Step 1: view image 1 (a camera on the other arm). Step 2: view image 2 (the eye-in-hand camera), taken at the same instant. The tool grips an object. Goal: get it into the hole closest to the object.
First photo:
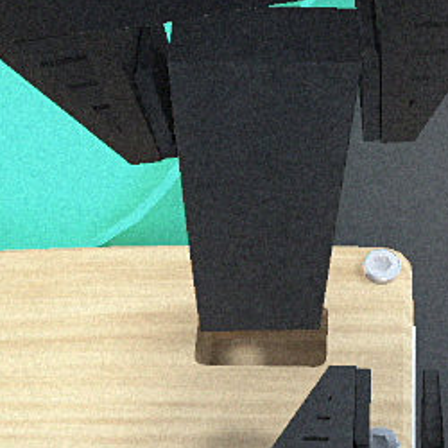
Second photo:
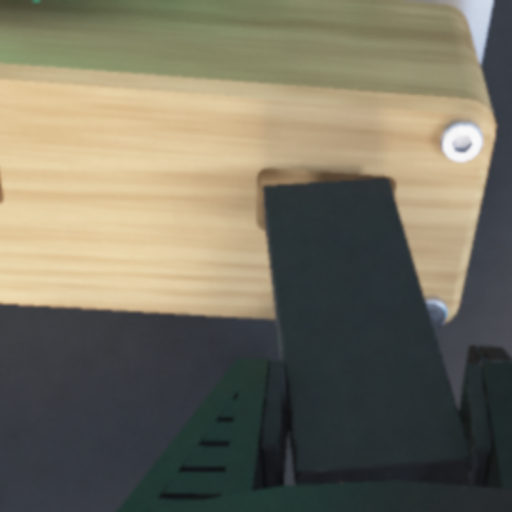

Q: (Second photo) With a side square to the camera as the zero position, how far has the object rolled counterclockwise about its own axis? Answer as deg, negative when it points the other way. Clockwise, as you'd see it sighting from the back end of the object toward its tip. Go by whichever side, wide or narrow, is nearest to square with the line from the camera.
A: -9.7
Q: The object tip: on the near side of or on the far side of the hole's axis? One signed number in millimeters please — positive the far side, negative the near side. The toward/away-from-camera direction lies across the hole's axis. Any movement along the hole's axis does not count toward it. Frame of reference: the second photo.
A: -2.6
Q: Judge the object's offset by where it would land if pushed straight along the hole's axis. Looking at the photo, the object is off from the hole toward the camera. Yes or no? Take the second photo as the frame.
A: Yes
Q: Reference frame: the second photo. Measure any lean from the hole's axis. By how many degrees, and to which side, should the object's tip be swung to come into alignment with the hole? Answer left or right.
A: 6.0 degrees, right
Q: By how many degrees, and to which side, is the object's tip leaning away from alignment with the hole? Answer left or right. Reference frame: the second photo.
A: 6.0 degrees, left
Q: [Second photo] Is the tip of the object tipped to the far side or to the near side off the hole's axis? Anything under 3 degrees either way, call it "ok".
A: ok
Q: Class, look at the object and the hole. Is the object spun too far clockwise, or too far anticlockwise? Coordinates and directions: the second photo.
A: anticlockwise
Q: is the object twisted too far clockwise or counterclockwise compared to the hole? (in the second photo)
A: counterclockwise
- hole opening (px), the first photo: [261, 334]
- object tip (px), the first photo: [259, 306]
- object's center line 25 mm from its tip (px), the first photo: [260, 222]
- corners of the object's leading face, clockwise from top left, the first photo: [200, 284], [318, 282], [320, 330], [199, 332]
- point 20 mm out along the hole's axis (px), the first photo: [247, 275]
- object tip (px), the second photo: [326, 206]
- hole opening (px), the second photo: [325, 204]
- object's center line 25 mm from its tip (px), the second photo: [345, 302]
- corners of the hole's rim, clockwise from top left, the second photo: [257, 166], [397, 176], [388, 239], [255, 230]
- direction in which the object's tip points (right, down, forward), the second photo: [-0.11, -0.71, 0.70]
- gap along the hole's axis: 5.0 mm
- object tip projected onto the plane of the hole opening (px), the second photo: [326, 189]
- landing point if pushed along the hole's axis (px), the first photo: [262, 320]
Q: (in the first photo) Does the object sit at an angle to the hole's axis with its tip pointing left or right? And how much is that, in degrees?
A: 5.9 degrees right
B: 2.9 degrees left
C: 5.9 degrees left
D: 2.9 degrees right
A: C
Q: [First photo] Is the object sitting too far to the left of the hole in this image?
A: No
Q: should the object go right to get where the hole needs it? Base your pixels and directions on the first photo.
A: no
